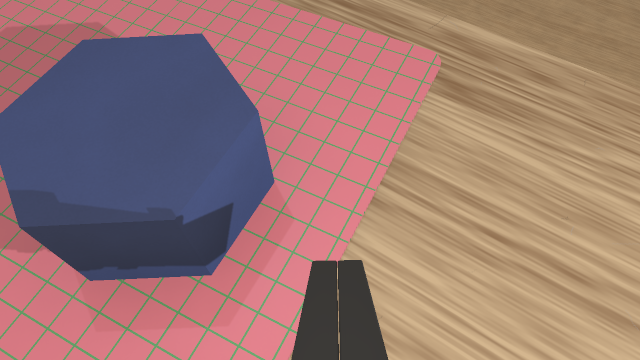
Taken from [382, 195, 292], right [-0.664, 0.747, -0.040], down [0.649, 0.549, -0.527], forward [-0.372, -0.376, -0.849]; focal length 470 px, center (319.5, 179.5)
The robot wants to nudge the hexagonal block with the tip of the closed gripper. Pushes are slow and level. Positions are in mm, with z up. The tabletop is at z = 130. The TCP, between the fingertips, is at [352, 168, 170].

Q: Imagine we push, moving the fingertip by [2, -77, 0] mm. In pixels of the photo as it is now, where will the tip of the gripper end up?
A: [153, 149]

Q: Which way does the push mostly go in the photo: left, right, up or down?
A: left

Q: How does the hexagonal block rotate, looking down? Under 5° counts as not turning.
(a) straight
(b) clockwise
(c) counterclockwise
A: a

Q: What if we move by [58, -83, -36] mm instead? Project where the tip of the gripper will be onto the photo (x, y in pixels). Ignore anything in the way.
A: [51, 298]

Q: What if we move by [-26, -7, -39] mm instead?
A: [369, 263]

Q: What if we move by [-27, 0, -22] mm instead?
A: [392, 255]

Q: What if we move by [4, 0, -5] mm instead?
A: [328, 311]

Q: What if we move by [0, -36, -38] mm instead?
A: [264, 265]

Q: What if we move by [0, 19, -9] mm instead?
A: [391, 350]
